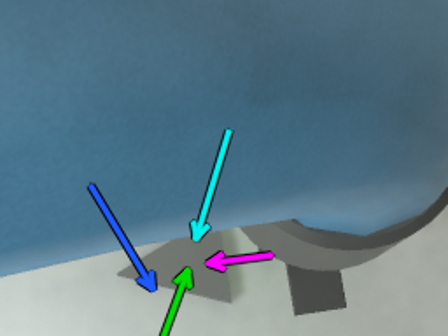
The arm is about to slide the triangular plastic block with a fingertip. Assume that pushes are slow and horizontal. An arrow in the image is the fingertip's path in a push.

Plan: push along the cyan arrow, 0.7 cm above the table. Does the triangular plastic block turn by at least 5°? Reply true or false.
true
